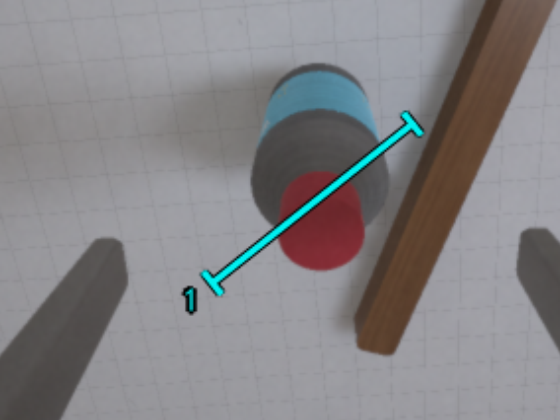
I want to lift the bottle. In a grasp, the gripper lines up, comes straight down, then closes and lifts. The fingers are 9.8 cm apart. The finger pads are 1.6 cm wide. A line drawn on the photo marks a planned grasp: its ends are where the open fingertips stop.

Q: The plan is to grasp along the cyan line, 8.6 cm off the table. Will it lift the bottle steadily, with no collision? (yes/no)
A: yes
